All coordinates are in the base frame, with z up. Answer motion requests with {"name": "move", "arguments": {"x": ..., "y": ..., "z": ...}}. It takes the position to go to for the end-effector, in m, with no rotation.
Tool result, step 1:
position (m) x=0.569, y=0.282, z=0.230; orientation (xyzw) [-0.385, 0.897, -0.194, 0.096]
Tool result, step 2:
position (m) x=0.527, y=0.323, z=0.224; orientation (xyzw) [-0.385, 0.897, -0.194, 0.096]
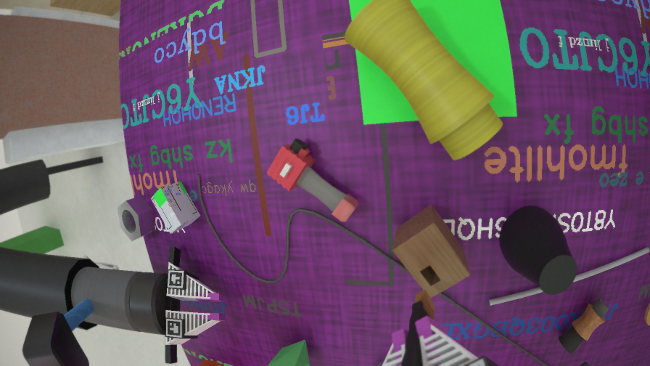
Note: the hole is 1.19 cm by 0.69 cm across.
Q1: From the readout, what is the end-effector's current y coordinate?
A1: 0.323 m
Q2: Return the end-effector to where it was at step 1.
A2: {"name": "move", "arguments": {"x": 0.569, "y": 0.282, "z": 0.230}}
